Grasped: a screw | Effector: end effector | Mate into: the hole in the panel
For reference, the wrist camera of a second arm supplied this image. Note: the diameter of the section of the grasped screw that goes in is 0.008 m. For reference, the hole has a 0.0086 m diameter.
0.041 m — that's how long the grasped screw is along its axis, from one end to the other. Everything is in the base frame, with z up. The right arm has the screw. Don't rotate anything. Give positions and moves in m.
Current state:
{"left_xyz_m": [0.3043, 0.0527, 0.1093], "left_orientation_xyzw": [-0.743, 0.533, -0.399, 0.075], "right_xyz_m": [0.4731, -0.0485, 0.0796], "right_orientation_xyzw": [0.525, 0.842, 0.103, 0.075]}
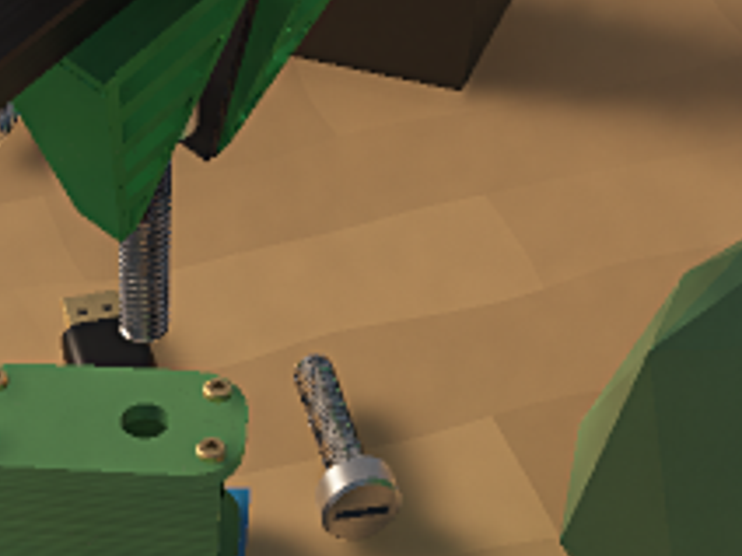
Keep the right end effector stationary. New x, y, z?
[0.4731, -0.0485, 0.0796]

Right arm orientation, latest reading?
[0.525, 0.842, 0.103, 0.075]

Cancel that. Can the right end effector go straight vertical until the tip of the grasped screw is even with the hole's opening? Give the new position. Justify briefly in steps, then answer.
Now at [0.4731, -0.0485, 0.0796]
Move by [0.0000, 0.0000, -0.0182]
x: 0.4731 + 0.0000 = 0.4731
y: -0.0485 + 0.0000 = -0.0485
z: 0.0796 - 0.0182 = 0.0614
=> [0.4731, -0.0485, 0.0614]
